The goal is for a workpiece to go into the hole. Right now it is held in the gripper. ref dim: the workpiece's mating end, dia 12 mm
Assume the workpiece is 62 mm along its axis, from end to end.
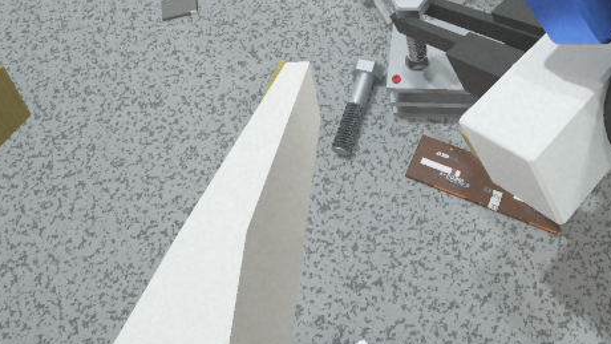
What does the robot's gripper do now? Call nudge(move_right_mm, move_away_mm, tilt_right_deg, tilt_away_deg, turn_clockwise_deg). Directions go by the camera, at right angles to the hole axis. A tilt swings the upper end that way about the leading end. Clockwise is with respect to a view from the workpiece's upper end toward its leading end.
nudge(-0.2, 0.3, 0, 0, 0)
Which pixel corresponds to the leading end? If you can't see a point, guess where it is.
(417, 53)
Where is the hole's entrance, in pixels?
(417, 60)
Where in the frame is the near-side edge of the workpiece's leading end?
(418, 62)
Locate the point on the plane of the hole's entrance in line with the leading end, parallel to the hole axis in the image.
(418, 60)
